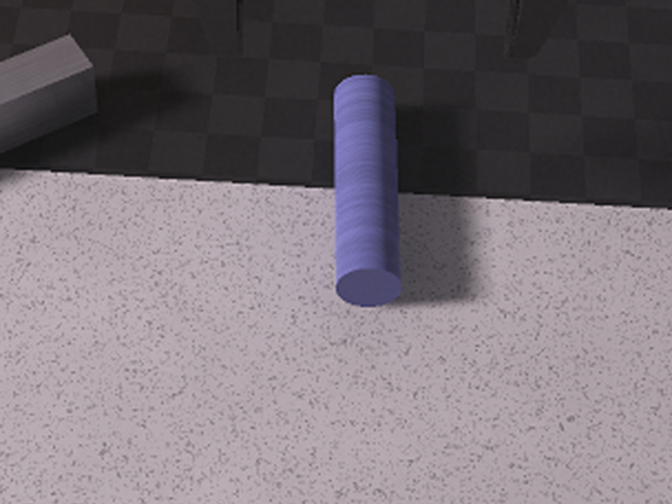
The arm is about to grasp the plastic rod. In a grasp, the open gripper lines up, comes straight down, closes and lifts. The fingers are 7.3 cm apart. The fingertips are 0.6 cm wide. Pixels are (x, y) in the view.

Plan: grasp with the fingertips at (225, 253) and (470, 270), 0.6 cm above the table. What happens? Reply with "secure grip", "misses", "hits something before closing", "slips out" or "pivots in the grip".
secure grip
